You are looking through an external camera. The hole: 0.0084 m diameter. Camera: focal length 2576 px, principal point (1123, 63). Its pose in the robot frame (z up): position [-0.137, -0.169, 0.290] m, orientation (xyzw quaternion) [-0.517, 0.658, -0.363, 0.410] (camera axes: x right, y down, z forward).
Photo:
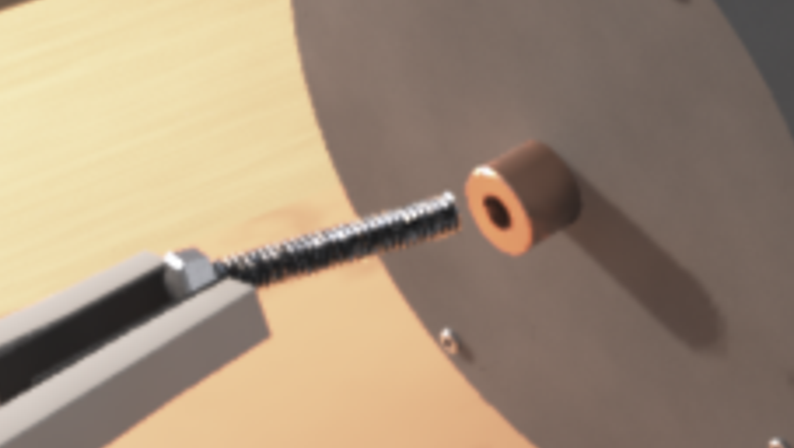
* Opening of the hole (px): (497, 212)
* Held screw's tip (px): (453, 213)
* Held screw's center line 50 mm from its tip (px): (191, 288)
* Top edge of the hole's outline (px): (486, 194)
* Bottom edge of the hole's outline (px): (508, 231)
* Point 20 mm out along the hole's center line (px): (415, 260)
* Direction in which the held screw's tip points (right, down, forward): [0.78, -0.23, 0.59]

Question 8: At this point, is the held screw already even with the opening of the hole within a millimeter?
No
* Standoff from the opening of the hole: 11 mm

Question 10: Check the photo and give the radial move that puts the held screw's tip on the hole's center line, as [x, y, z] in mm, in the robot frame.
[1.6, 1.6, -5.8]

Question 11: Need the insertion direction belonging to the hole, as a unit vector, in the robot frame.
[0.70, -0.72, 0.00]

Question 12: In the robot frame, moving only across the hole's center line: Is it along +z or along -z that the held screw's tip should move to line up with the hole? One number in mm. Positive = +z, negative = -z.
-6

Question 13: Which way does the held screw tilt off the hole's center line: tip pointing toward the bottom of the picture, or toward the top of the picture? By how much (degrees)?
Down, 13°

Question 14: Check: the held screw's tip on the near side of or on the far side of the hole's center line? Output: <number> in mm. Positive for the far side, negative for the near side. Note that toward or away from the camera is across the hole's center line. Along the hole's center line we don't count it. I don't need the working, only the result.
-5

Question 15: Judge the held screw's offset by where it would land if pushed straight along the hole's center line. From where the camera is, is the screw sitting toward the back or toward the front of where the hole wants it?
front

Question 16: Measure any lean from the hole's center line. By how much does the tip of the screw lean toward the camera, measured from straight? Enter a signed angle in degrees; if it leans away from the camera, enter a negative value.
7°

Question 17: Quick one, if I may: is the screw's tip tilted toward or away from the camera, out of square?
Toward

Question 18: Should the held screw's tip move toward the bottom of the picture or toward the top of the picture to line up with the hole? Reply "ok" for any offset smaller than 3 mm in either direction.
Down

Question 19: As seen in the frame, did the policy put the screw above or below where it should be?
Above
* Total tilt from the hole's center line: 15°
